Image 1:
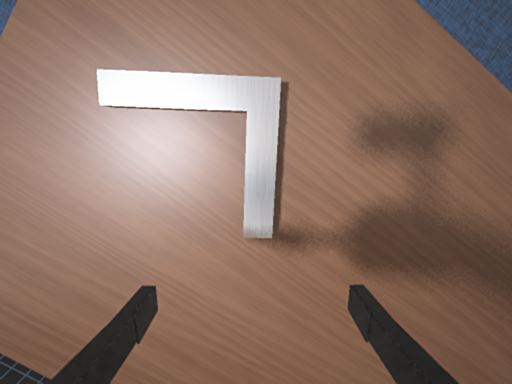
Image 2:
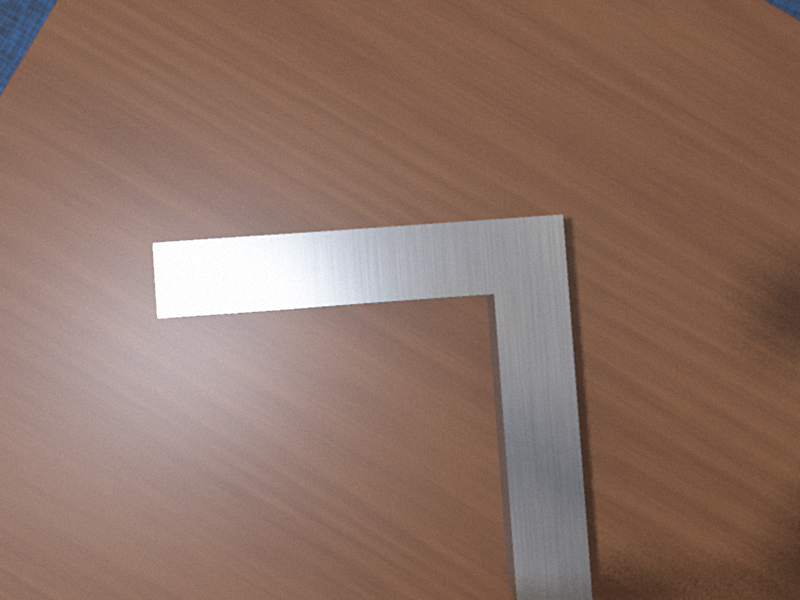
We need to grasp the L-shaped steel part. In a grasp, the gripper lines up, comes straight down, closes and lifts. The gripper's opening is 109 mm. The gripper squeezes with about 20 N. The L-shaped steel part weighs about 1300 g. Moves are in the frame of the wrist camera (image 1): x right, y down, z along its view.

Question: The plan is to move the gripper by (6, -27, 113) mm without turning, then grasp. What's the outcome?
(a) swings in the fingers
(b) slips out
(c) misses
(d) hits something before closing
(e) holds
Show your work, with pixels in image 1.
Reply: Open fingertips: (207, 223) and (312, 223)
Their height above the table: 9 mm
Way in: clear.
The fingers overlap it by 11 mm from their tips.
Width at the pads: 29 mm
Once gripped, the pads press on it head-on.
Weight: about 1300 g
Center of mass: (222, 130), 99 mm horizontally from the middle of where it's gripped
That's more twist than the pads can resist.
Answer: a

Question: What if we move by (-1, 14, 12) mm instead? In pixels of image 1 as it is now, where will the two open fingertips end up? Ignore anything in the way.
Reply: (163, 312) and (338, 311)

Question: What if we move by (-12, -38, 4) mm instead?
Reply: (139, 229) and (326, 229)
